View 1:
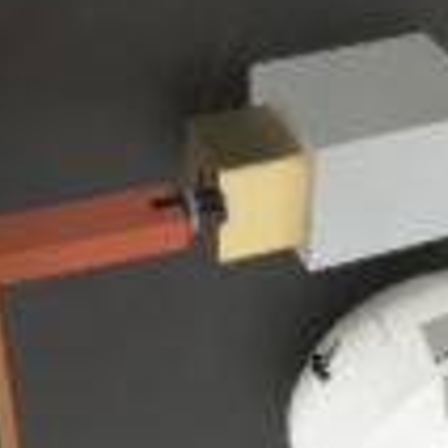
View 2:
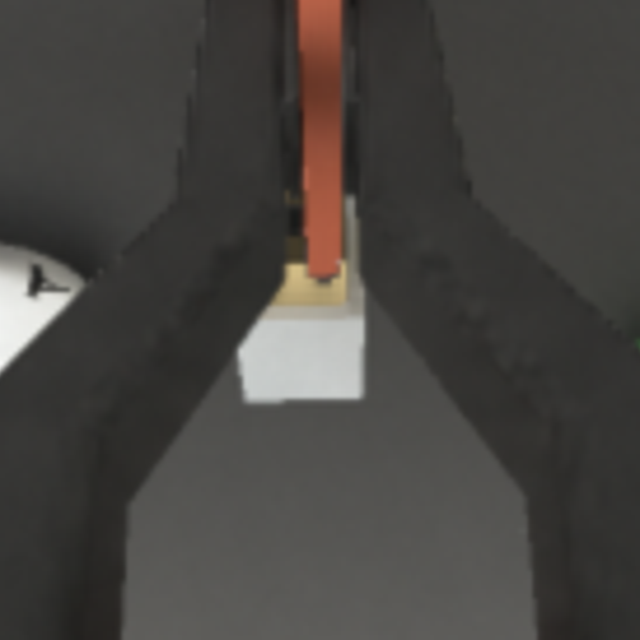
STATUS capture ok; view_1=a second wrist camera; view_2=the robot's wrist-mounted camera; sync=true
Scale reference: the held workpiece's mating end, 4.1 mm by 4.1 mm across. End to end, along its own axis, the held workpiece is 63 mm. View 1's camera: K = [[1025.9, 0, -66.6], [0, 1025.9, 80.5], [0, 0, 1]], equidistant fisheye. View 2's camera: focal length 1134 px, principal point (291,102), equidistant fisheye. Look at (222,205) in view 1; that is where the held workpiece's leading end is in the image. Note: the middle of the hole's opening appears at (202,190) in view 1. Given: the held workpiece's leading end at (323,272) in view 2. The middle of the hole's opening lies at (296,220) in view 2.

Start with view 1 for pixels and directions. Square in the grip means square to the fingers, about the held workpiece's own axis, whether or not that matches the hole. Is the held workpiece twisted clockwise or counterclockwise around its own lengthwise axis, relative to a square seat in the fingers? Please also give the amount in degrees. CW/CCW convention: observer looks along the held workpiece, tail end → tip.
Can't tell exactly from this view: somewhere between 19° clockwise and 20° counterclockwise. I'd look again from closer, or from another side.
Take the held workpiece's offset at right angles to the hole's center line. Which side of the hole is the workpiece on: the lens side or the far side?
the lens side
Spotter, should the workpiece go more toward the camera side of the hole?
No
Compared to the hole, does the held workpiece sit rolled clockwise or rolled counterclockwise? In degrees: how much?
Hard to tell from this view: probably between 11° clockwise and 28° counterclockwise. I'd look again from closer, or from another side.
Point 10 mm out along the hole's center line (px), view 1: (121,207)
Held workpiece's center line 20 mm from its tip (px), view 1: (46,241)
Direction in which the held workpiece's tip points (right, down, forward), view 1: [0.98, -0.18, 0.01]
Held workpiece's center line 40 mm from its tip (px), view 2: (318,54)
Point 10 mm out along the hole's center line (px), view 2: (293,174)
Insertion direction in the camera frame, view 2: [0.03, 0.64, 0.77]
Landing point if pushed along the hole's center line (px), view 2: (323,272)
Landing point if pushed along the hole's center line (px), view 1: (224,205)
